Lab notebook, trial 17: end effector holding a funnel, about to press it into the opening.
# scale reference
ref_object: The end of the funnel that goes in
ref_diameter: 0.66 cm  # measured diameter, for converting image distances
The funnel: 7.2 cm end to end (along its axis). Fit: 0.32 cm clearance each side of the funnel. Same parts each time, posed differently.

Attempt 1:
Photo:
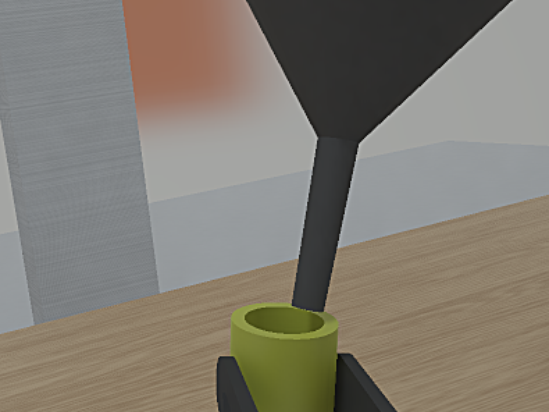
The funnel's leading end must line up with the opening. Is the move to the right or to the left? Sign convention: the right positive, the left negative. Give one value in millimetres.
-4
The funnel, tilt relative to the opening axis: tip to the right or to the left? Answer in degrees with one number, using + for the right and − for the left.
-7
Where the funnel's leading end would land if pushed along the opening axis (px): (306, 320)

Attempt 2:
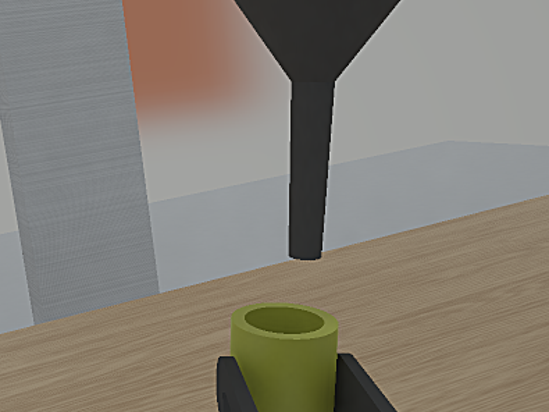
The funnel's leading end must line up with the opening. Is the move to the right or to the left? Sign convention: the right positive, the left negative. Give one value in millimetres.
-3
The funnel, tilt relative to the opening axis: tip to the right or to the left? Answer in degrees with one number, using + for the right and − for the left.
0
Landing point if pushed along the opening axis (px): (301, 319)

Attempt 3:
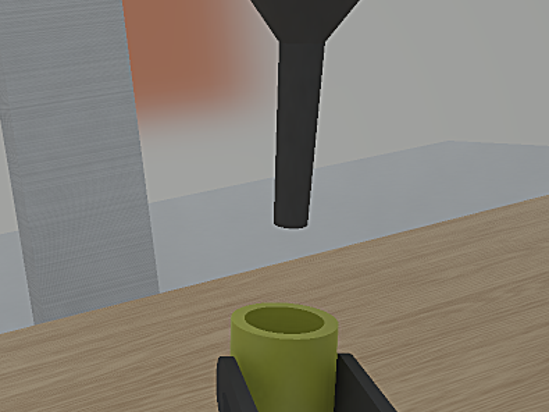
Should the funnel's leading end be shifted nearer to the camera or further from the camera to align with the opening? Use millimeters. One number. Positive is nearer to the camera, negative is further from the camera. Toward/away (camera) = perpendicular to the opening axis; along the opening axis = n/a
-2
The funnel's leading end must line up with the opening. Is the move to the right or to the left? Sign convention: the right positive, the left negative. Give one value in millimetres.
0
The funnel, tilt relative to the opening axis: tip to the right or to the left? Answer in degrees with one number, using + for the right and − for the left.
-1
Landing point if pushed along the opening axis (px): (286, 324)

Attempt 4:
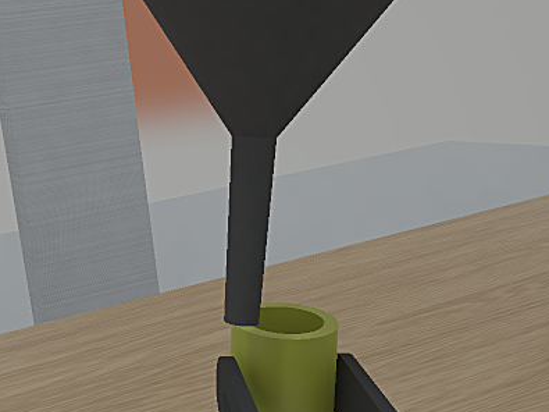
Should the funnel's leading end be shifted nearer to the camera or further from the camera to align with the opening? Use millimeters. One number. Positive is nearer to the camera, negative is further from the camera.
-11
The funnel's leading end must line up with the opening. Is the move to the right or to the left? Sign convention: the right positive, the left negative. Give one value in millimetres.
7
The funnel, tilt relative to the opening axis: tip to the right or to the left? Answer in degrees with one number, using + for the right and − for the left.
-2
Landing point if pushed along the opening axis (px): (240, 342)

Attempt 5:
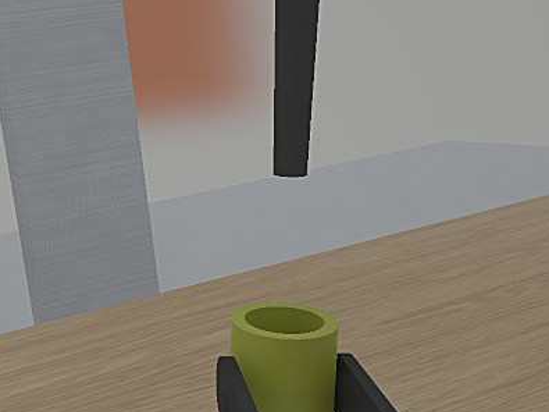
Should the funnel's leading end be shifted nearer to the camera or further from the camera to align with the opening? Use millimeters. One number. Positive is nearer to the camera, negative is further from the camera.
0
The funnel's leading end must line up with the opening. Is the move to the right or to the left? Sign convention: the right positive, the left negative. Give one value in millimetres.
0
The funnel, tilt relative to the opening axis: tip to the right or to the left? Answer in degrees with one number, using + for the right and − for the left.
0
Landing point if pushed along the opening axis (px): (283, 319)

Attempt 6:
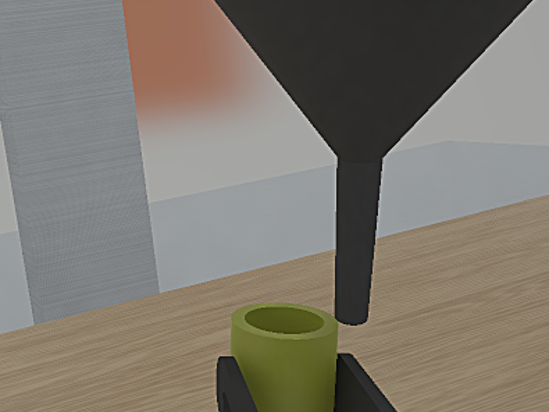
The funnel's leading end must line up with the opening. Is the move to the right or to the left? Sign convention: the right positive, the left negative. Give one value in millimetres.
-11
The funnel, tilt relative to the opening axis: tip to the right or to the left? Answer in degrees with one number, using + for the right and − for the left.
1
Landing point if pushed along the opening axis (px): (350, 320)

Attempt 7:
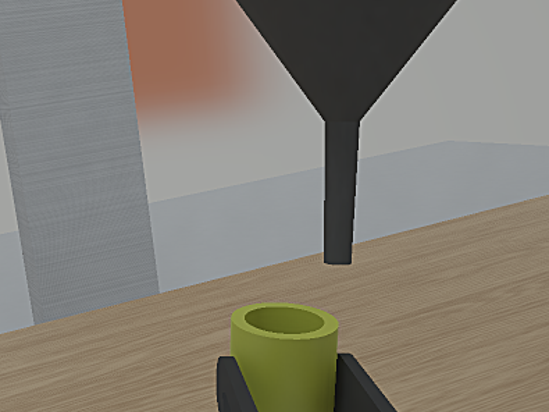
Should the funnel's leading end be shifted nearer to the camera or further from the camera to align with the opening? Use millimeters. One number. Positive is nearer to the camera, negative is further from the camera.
30
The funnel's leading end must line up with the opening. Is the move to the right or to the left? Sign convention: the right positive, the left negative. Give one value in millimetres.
-9
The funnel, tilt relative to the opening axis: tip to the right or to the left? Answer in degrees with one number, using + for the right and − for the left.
1
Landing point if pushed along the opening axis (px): (336, 273)
